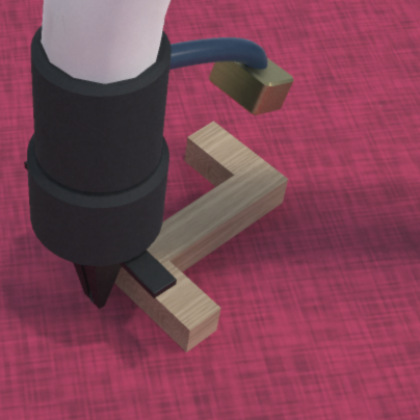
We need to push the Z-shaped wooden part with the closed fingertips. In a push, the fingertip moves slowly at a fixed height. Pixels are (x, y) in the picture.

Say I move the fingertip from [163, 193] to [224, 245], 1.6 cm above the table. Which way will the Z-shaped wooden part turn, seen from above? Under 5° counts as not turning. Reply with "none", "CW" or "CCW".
none
